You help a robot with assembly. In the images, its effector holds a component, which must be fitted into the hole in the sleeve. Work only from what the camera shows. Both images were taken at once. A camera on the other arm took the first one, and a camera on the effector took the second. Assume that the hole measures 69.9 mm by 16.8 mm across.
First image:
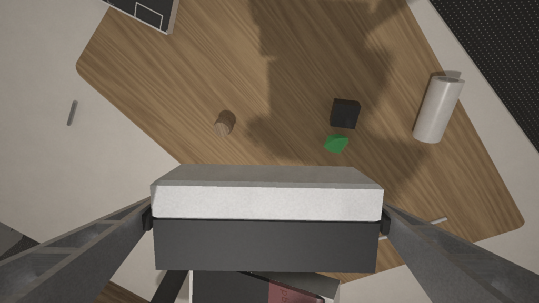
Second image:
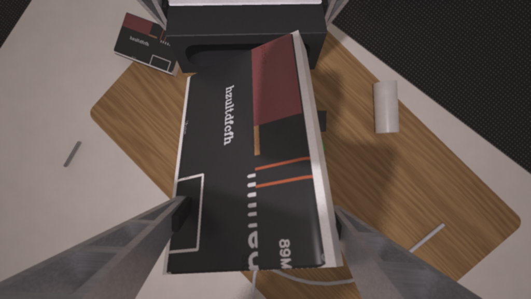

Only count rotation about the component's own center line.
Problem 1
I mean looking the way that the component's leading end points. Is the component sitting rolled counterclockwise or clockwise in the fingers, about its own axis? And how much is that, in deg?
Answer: 28° counterclockwise
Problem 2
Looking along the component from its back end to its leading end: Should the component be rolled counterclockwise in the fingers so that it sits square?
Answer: no
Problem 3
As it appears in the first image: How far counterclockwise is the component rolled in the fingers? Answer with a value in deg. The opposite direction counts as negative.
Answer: -28
